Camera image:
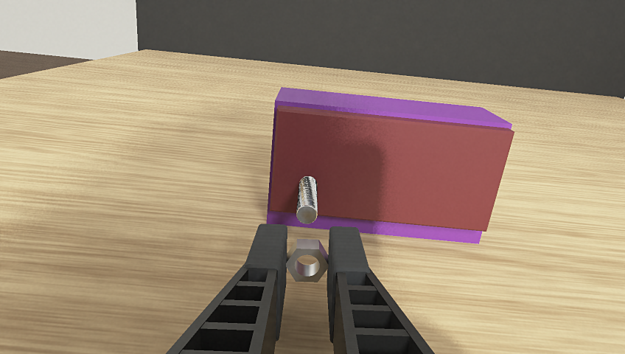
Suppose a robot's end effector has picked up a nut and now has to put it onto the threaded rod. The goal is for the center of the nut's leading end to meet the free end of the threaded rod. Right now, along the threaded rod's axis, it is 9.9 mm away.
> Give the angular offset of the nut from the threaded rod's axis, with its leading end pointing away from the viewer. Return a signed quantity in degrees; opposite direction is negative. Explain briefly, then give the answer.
If it were straight, the nut would be seen about 32° from end-on
It's seen about 32° from end-on
Its tail end leans 32 - 32 = 0°
Answer: 0

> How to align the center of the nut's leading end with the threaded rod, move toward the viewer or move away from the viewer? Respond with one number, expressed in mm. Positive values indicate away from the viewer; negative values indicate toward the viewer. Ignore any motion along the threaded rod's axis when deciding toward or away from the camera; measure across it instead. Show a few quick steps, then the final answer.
Leading end at [307, 254], threaded rod at [306, 214]
Gap along the axis ≈ 9.9 mm
Pushed straight on, it lands at [308, 235]
Its miss has a component of 20.9 px away from the viewer
Scale that way ≈ 3.18 px/mm
Offset = 20.9 / 3.18 = 6.6 mm
Answer: -6.6

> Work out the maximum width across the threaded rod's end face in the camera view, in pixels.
21

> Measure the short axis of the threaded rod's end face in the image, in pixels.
19

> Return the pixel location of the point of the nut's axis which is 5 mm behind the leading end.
[307, 265]

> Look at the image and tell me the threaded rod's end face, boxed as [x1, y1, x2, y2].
[296, 205, 317, 224]

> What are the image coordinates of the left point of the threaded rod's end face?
[296, 214]

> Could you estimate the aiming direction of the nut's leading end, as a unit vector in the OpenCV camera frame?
[0.02, -0.36, 0.93]

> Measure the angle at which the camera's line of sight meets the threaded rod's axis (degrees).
27
